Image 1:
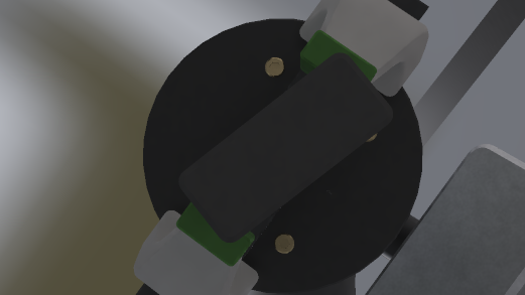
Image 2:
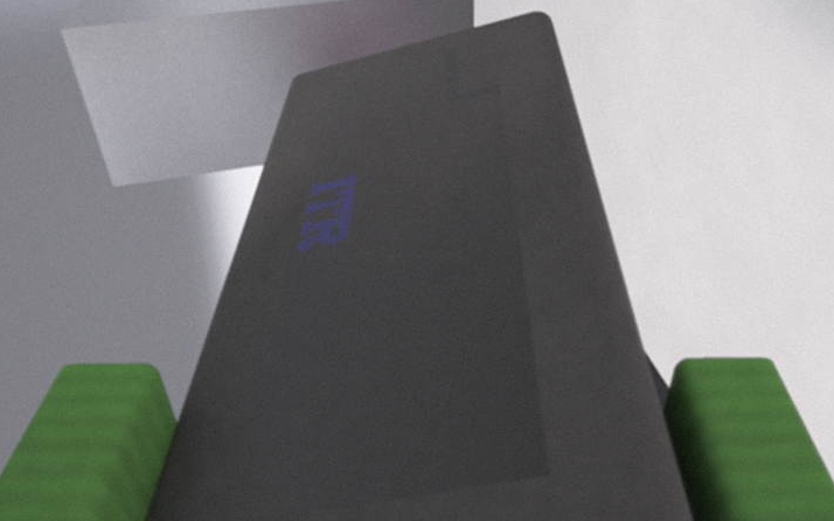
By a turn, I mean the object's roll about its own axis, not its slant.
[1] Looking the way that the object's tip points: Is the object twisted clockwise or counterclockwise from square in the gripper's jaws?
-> counterclockwise
